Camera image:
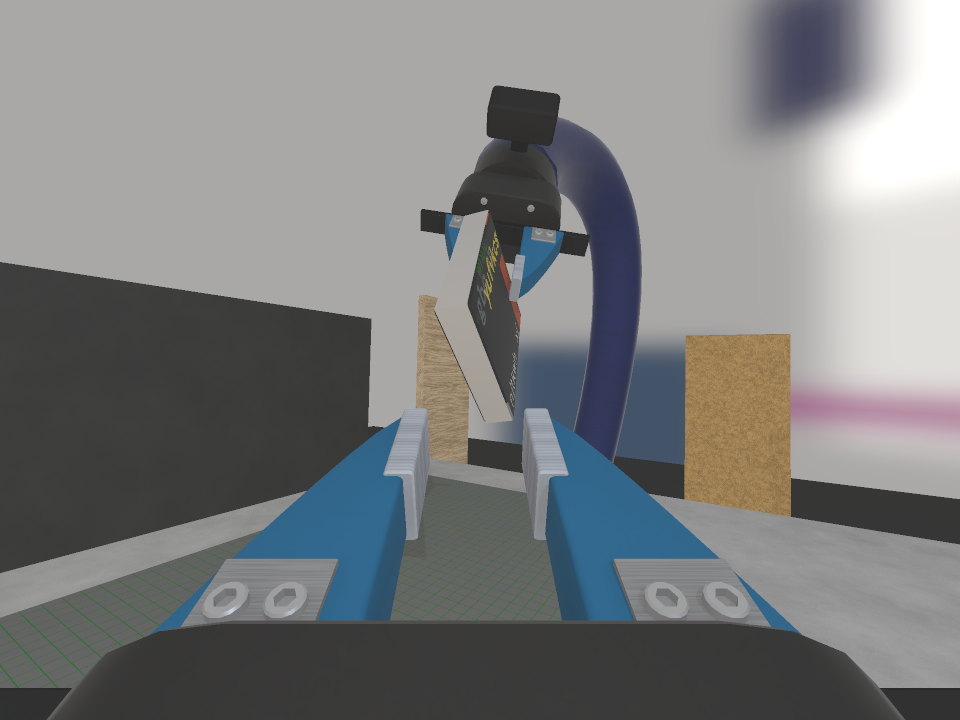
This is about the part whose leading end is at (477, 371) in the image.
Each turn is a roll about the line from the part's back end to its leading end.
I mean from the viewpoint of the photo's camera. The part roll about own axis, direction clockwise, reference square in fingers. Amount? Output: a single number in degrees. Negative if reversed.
-23

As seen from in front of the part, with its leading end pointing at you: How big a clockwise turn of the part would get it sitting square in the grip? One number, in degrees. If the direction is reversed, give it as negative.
23

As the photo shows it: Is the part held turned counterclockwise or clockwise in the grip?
Counterclockwise

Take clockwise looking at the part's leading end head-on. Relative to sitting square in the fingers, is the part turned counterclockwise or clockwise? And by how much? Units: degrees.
Counterclockwise, 23 degrees

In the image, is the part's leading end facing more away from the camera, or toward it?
Toward
